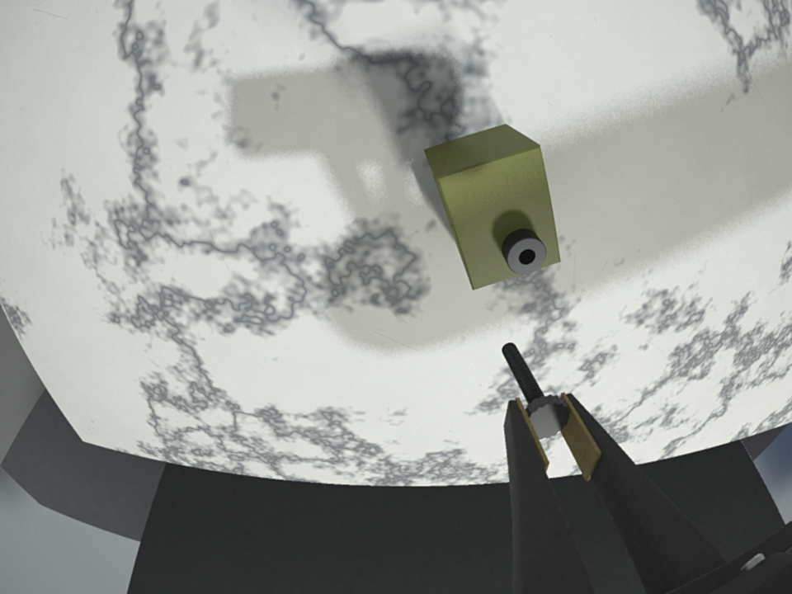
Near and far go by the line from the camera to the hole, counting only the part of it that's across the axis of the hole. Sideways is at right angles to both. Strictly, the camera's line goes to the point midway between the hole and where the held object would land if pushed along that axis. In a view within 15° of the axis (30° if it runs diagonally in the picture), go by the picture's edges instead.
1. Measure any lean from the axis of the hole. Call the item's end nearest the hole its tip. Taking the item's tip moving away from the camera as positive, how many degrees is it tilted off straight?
9.0°
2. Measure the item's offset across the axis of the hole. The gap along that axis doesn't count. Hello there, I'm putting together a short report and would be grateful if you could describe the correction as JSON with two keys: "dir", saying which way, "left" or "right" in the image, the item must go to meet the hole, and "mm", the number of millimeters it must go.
{"dir": "right", "mm": 21.7}
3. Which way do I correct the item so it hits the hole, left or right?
right
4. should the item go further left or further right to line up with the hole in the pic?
further right
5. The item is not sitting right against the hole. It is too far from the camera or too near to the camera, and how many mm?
Too far from the camera, by 15.9 mm.
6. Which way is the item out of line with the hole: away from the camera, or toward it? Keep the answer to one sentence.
It is out of line away from the camera.
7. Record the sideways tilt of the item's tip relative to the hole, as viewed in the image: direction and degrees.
Left, 6.1°
